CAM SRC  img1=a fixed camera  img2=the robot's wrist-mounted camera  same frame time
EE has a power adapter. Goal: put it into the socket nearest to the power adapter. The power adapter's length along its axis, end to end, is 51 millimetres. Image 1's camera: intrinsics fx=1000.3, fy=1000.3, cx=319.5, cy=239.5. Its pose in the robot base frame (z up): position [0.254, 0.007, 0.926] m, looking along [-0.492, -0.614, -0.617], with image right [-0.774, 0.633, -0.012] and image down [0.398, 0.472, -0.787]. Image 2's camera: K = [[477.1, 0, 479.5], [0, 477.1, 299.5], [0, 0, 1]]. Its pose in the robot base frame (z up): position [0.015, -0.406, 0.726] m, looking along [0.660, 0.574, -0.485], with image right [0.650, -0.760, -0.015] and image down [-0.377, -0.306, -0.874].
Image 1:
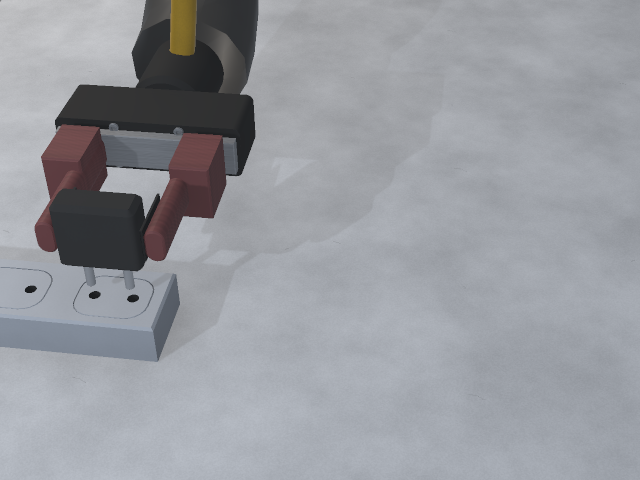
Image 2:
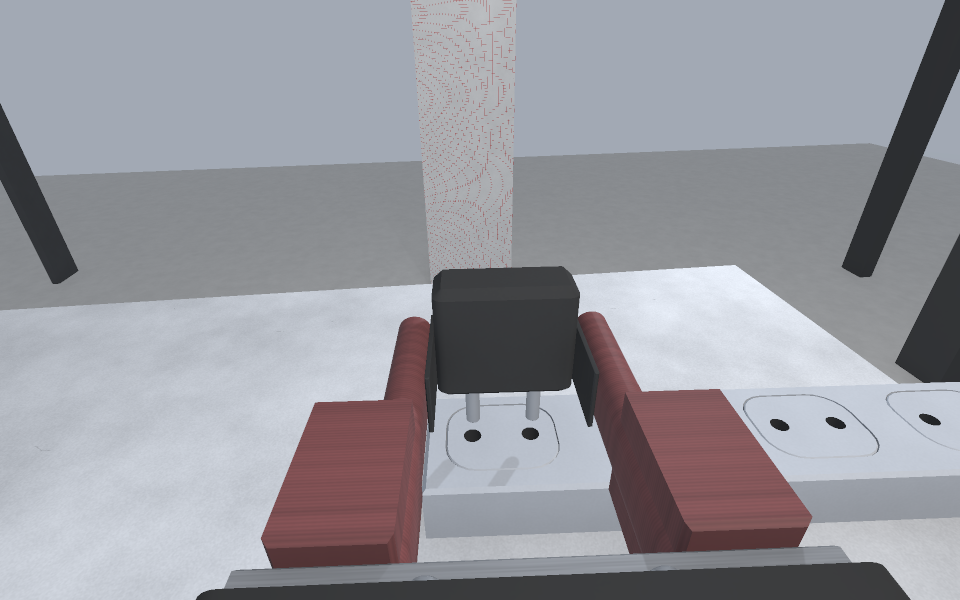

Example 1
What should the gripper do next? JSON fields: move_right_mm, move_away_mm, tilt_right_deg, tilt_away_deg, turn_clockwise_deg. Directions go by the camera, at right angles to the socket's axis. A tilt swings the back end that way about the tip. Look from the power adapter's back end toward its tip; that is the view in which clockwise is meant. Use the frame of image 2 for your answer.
{"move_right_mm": -0.4, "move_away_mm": -0.2, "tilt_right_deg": 0, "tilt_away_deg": 0, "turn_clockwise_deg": 0}

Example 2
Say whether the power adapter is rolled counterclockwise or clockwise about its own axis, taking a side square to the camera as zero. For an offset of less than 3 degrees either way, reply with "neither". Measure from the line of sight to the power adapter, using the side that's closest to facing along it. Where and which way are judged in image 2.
counterclockwise
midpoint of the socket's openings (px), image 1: [113, 296]
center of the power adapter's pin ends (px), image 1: [111, 285]
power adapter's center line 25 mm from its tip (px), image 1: [103, 244]
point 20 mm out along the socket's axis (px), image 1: [107, 264]
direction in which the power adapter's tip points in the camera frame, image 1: [0.01, 0.79, 0.62]
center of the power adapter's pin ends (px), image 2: [502, 418]
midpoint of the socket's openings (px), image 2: [501, 434]
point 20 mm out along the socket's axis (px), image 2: [501, 386]
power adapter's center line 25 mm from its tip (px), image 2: [503, 354]
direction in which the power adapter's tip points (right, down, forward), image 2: [0.01, 0.87, 0.49]
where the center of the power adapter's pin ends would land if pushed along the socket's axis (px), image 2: [502, 434]
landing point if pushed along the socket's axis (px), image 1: [113, 296]
